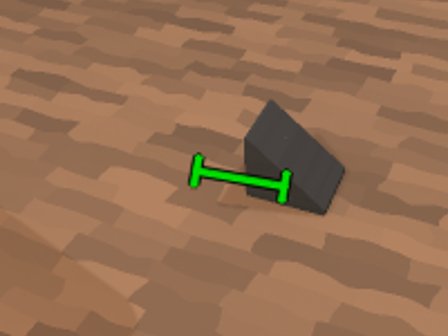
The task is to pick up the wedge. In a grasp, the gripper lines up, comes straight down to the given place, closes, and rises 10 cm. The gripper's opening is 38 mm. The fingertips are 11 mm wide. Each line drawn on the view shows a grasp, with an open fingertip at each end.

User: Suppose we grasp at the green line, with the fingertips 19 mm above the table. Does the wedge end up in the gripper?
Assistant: No.
